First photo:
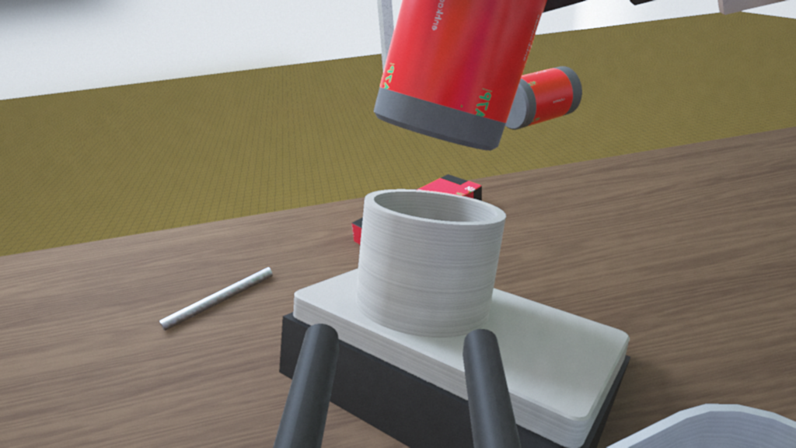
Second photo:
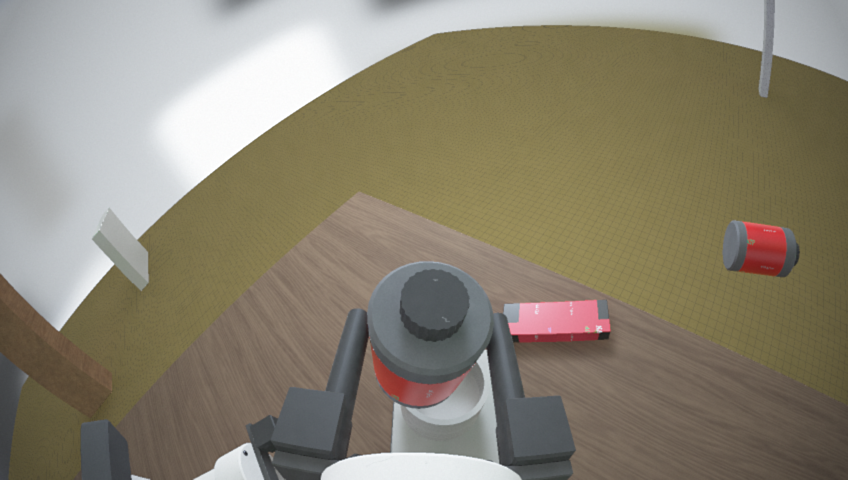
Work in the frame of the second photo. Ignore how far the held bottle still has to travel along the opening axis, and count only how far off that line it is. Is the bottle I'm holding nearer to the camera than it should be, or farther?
It's nearer than it should be.
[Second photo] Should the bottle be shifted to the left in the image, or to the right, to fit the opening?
It should be shifted to the right.
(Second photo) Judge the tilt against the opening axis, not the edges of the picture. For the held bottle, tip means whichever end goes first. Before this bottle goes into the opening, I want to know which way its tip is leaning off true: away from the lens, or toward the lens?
Away from the lens
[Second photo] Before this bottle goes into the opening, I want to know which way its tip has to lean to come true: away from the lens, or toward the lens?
Toward the lens
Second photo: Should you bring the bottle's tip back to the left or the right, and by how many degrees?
The right, 5°
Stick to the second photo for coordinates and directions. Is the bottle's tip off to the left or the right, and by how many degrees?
The left, 5°
